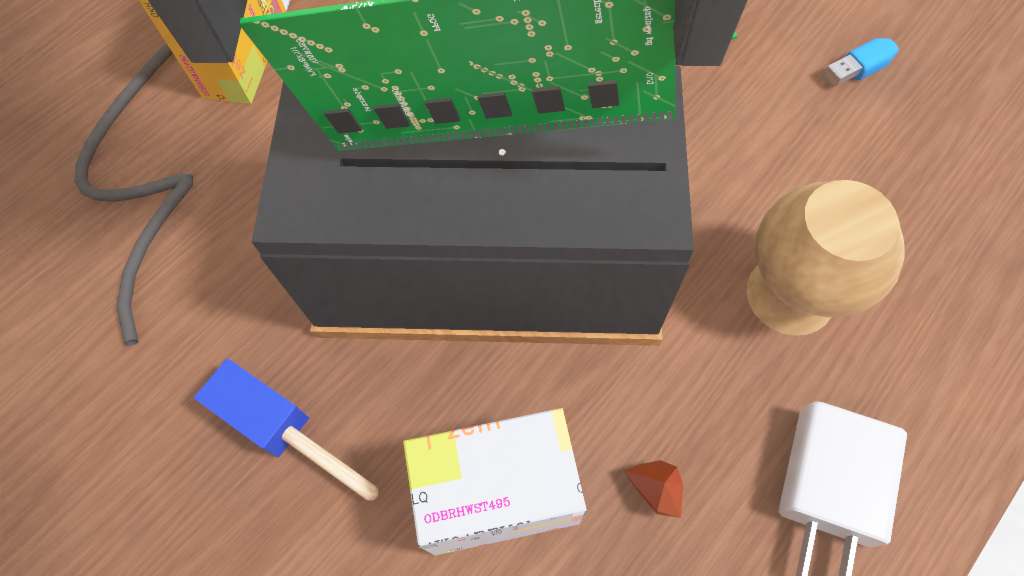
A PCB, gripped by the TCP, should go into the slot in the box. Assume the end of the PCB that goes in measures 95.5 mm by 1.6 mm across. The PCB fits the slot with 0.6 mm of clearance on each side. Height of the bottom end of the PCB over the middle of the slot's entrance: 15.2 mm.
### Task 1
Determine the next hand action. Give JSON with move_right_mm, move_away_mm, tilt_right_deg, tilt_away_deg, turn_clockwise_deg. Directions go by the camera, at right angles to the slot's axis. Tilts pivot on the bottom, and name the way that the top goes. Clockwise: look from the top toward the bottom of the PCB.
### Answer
{"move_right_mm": 0.0, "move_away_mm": -0.2, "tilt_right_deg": 10, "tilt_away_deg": 1, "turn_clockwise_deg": 0}

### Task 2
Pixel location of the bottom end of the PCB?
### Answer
(499, 133)

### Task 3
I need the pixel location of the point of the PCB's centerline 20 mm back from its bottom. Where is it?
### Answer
(481, 89)

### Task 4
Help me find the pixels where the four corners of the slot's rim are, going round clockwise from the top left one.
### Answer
(345, 158), (661, 162), (661, 170), (343, 166)

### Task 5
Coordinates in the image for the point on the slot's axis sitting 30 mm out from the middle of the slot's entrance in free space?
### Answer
(496, 100)

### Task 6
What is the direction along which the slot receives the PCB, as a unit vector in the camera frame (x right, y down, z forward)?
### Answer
[0.03, 0.40, 0.92]

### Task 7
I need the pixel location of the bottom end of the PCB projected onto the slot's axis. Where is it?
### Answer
(499, 134)

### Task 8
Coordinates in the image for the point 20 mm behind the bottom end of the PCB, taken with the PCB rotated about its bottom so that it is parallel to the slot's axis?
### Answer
(495, 86)

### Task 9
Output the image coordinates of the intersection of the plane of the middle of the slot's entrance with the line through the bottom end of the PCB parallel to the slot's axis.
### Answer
(501, 164)
